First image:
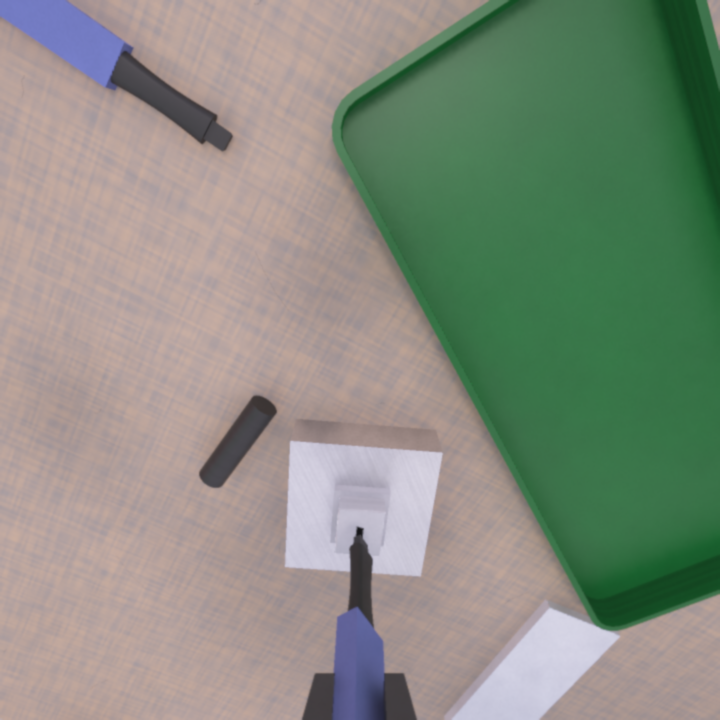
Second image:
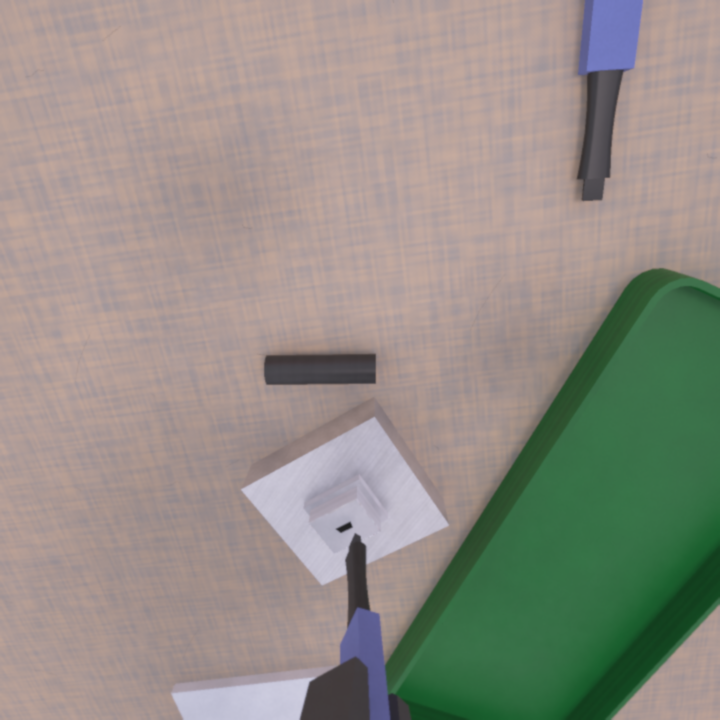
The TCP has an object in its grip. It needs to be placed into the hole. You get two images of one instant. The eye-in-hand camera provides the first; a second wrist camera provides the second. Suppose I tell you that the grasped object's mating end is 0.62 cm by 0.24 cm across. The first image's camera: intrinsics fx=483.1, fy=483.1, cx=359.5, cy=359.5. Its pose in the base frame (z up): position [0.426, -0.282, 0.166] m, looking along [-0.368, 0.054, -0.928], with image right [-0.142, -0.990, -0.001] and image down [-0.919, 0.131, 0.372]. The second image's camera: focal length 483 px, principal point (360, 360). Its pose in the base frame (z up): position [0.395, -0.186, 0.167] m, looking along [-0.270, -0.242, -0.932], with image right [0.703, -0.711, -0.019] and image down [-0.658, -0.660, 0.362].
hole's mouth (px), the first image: (359, 533)
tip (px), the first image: (361, 541)
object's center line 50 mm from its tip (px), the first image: (359, 677)
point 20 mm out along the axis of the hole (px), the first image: (359, 577)
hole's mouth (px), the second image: (344, 527)
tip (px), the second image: (355, 540)
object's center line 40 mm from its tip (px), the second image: (360, 642)
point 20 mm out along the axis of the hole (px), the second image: (341, 570)
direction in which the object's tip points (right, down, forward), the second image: [-0.04, -0.31, 0.95]
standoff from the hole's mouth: 8.8 mm
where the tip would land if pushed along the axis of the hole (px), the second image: (355, 523)
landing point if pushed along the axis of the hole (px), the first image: (361, 523)
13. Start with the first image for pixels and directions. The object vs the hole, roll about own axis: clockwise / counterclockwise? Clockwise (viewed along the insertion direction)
counterclockwise
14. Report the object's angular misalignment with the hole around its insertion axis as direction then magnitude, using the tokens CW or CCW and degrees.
CCW 36.8
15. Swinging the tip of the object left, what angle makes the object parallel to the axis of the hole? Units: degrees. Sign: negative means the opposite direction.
+0.5
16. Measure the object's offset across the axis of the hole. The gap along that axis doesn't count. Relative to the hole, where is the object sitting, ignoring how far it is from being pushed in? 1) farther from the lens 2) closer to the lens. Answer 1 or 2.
2
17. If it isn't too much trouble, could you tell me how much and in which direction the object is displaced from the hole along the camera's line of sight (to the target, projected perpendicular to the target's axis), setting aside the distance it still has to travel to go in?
4.4 mm toward the camera
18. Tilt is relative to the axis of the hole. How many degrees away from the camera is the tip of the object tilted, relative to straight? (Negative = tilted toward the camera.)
4.8°
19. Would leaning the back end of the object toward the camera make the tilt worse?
Yes
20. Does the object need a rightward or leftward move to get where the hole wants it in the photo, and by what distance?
Leftward, 0.6 mm
